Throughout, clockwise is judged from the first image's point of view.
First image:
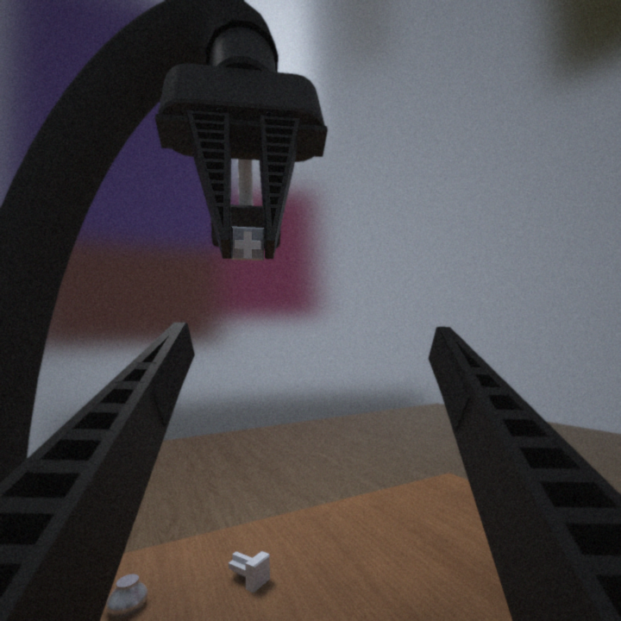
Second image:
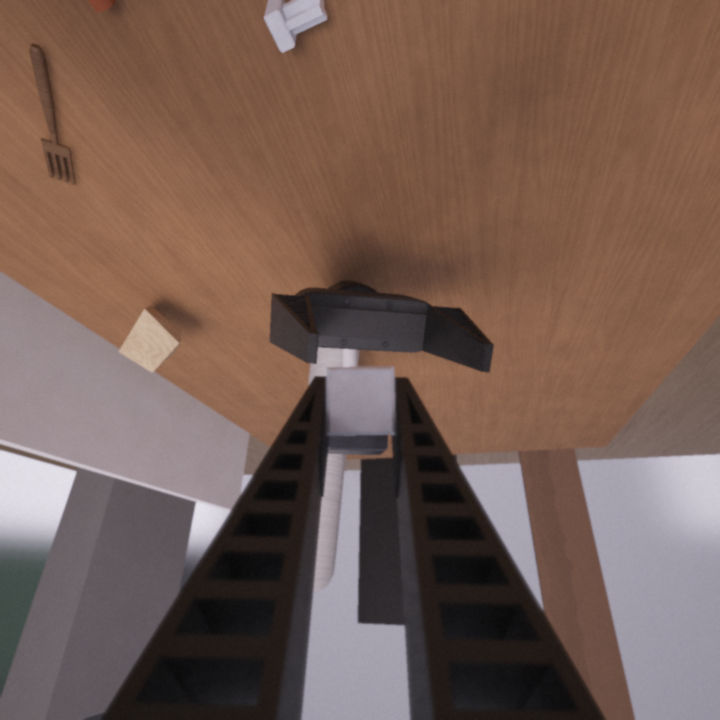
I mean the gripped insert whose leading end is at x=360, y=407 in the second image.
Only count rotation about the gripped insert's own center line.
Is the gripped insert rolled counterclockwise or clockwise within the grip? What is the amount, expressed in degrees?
2° clockwise
